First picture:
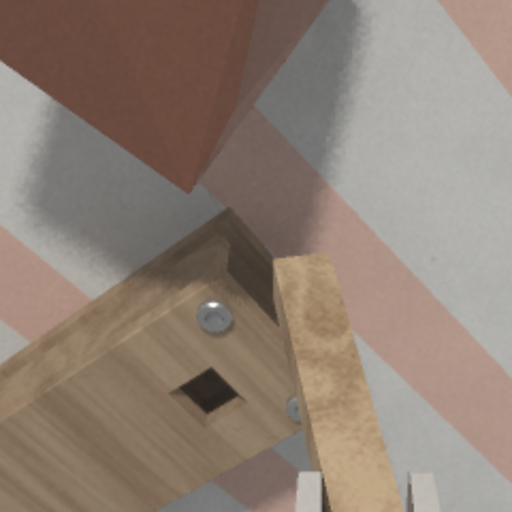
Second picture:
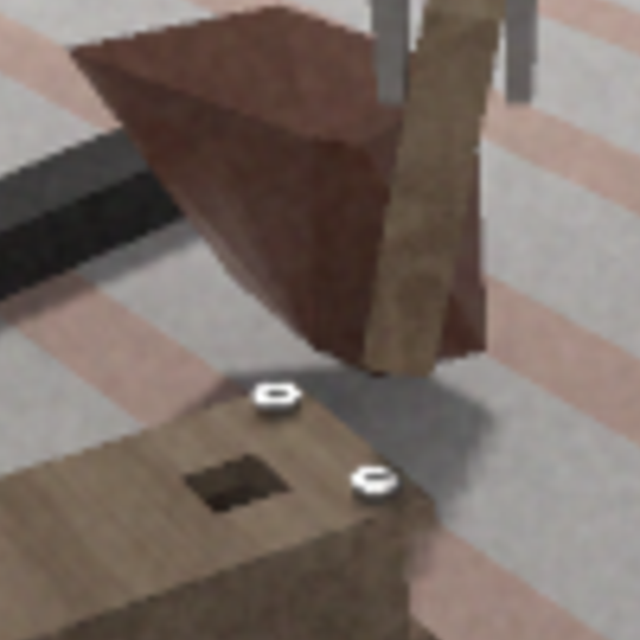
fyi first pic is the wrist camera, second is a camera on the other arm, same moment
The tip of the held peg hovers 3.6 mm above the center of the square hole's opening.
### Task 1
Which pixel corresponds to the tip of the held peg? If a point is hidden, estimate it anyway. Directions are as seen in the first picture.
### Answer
(300, 276)

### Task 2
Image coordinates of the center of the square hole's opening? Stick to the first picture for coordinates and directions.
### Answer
(208, 398)

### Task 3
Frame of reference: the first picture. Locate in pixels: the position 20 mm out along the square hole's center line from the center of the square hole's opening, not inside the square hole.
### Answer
(198, 468)

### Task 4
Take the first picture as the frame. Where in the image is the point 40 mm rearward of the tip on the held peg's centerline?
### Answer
(349, 467)

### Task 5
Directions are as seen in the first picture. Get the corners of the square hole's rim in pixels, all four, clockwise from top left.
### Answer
(168, 393), (211, 366), (248, 403), (205, 428)

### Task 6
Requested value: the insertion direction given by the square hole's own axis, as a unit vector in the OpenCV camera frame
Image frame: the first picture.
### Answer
[0.00, -0.62, 0.79]

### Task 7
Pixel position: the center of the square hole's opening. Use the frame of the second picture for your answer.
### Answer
(235, 483)

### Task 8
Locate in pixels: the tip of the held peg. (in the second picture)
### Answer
(400, 349)

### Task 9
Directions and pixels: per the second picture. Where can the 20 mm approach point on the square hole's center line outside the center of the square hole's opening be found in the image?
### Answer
(223, 345)

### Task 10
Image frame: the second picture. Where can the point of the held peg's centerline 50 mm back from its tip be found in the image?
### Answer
(455, 56)

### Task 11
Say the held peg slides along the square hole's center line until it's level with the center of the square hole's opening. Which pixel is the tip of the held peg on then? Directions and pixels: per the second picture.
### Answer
(401, 372)

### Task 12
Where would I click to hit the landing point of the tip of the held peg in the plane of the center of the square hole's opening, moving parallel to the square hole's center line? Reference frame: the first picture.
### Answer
(301, 265)

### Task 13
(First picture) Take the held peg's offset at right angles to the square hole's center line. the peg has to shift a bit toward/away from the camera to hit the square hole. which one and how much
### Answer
away, 32.1 mm

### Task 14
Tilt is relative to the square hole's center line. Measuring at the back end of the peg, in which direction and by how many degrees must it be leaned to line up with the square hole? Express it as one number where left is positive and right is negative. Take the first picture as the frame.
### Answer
+12.6°

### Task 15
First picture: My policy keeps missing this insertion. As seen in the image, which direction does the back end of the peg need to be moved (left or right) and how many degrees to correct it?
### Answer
Left, 12.6 degrees

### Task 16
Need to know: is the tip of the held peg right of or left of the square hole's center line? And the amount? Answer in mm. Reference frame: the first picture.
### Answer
Right, 14.8 mm

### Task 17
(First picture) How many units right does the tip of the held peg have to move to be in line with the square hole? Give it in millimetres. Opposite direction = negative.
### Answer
-14.8

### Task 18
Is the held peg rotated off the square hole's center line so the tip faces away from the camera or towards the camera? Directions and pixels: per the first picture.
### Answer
Towards

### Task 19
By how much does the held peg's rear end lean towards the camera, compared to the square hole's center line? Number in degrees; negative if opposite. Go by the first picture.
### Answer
-12.7
